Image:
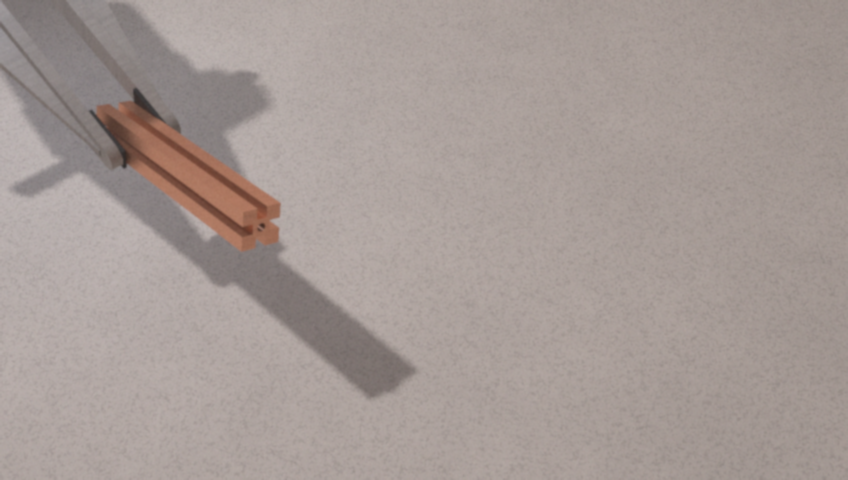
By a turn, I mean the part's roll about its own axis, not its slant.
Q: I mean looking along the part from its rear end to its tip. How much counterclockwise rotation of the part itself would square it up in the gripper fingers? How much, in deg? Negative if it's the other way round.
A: -19

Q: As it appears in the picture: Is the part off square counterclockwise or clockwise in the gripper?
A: Clockwise
